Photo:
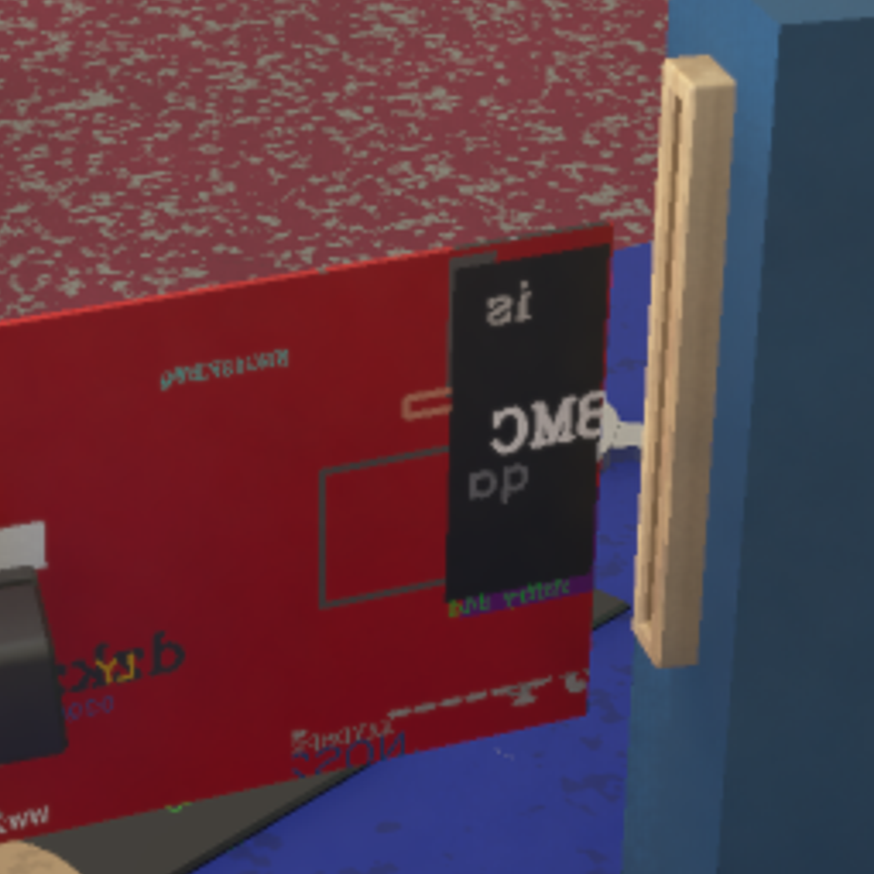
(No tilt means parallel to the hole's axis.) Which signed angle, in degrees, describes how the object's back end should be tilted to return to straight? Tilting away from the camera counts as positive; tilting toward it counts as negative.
+9°
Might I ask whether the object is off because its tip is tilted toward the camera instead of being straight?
No
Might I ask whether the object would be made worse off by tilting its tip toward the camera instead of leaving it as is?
No
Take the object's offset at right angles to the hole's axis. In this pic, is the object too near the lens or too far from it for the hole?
Too far
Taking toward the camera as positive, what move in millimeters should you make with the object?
8 mm
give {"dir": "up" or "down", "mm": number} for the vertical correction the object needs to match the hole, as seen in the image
{"dir": "up", "mm": 9}
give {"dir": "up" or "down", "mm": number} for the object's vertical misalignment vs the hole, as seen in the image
{"dir": "down", "mm": 9}
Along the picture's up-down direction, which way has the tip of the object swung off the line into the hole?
Upward
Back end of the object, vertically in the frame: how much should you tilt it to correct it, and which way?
4°, up
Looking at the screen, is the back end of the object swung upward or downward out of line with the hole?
downward
